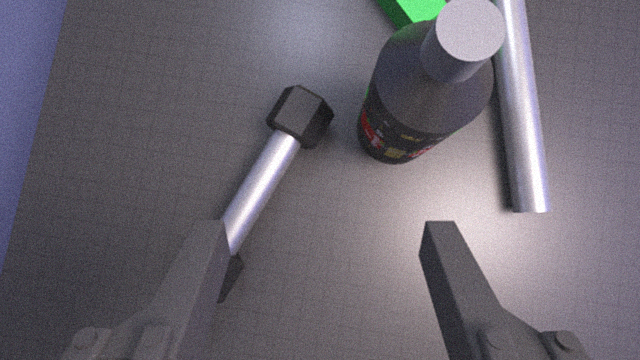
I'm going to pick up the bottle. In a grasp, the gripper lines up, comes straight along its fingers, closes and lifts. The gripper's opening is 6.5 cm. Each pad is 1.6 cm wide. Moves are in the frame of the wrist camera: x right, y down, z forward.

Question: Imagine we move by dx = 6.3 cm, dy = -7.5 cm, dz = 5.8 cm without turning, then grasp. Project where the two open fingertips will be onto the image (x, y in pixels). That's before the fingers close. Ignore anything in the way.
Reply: [383, 69] and [514, 68]

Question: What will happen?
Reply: It's held firmly, and lifts cleanly.

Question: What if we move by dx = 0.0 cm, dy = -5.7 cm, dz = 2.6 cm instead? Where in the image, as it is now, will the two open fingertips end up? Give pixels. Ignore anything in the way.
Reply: [244, 89] and [403, 88]

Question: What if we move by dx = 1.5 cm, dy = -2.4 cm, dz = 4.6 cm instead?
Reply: [285, 171] and [425, 171]
